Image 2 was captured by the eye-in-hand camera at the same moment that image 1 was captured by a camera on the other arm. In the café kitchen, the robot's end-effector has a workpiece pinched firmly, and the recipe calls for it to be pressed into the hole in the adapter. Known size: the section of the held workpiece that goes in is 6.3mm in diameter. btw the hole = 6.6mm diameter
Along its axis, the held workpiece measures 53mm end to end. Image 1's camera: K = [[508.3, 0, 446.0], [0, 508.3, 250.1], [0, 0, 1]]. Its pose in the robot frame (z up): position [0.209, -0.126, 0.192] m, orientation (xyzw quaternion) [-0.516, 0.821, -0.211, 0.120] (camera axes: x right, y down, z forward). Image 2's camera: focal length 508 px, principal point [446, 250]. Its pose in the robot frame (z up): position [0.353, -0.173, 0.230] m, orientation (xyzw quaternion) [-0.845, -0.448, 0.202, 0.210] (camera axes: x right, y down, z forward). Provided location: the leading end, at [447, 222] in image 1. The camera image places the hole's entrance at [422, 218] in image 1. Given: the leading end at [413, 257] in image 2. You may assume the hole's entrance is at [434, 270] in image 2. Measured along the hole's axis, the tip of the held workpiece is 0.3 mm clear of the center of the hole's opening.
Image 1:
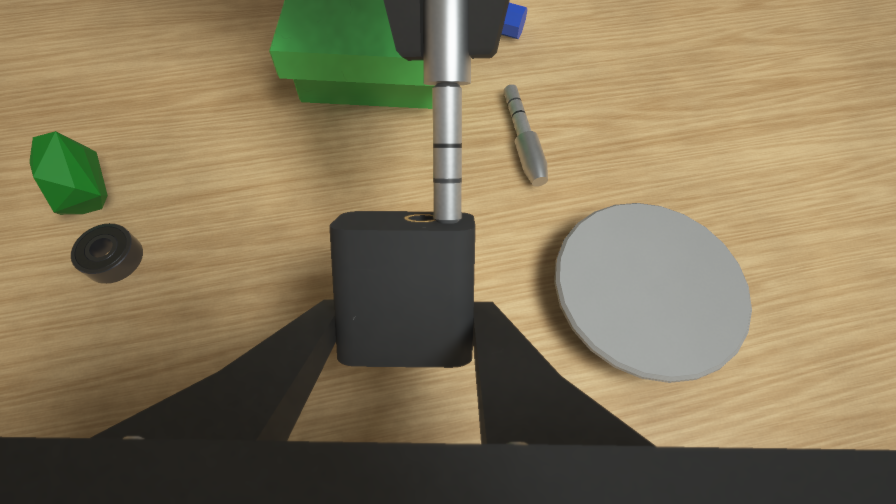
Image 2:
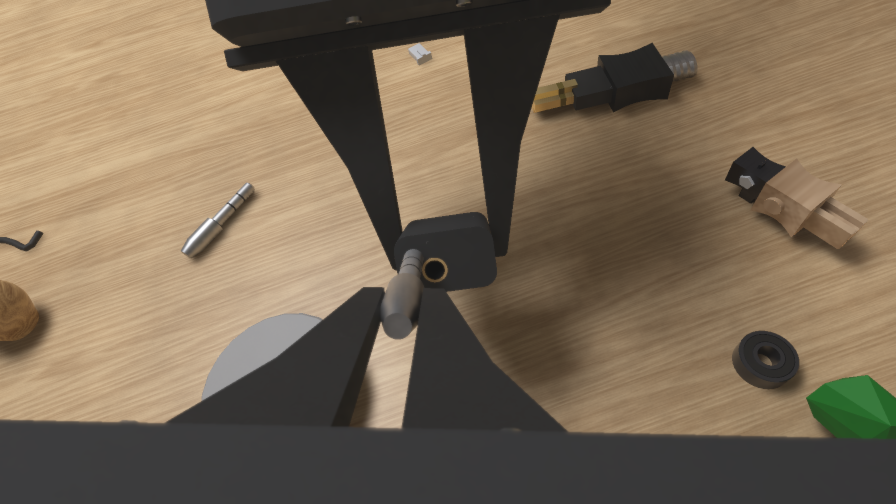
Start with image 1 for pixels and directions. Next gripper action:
Swing the workpiece's back end 4° closer to the camera, pivoting on its leading end. Shift the workpiece 6 mm left and 5 mm farther from the camera. Then push it straight in.
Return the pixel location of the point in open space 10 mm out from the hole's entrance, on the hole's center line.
[421, 175]
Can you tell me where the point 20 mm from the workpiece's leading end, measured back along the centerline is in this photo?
[447, 131]
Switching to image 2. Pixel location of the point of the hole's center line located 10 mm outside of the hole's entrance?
[433, 278]
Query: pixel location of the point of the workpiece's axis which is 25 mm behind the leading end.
[407, 284]
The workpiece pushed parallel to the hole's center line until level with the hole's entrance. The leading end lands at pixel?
[413, 257]
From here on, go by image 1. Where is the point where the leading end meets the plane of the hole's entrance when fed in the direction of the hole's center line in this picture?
[447, 223]
